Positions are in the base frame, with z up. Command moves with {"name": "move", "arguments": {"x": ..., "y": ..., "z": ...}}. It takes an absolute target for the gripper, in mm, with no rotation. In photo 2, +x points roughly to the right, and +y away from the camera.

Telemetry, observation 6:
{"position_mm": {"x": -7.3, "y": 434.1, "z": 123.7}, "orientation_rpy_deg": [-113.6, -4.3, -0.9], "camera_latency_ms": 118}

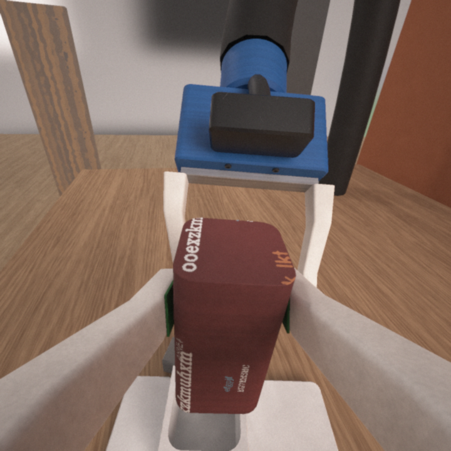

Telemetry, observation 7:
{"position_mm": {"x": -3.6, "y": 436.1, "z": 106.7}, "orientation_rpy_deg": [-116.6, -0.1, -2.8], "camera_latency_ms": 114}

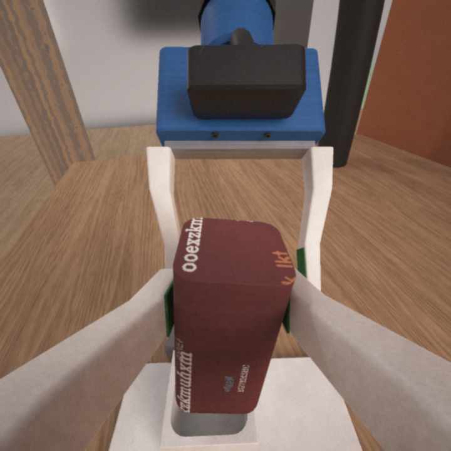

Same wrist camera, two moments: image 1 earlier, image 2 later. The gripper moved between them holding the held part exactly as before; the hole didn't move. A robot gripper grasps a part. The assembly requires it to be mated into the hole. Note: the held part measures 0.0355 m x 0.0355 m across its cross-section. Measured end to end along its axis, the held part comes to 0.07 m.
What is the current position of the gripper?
{"x": -3.6, "y": 436.1, "z": 106.7}

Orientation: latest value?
[-116.6, -0.1, -2.8]

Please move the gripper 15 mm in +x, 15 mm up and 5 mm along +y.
{"name": "move", "arguments": {"x": 11.4, "y": 441.1, "z": 121.7}}

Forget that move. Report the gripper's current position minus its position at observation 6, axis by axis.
{"x": 3.7, "y": 2.0, "z": -17.0}
